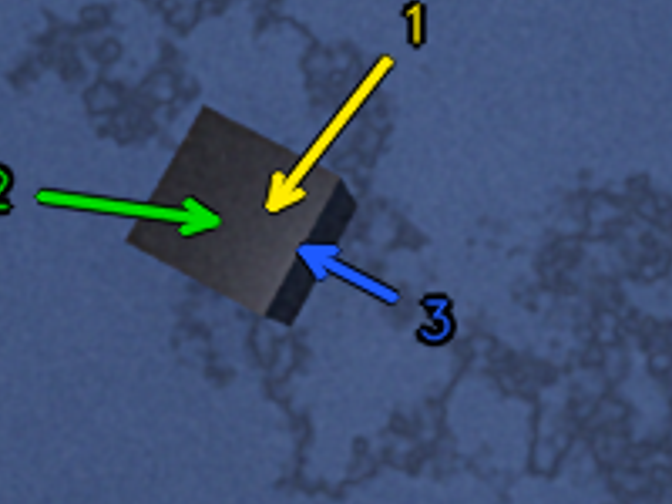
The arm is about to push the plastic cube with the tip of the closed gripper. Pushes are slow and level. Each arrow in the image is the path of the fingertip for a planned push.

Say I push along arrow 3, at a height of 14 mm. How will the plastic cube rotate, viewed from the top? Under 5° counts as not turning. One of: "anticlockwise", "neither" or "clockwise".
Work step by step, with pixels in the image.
The push goes from [392, 297] to [304, 250].
In the image, it goes mostly left.
The center of mass is at [250, 222]. Projected to the push's height, it's at [254, 225].
The push's line passes through the center of mass.
Pushing left, through the center of mass, slides it with almost no turn.
Answer: neither
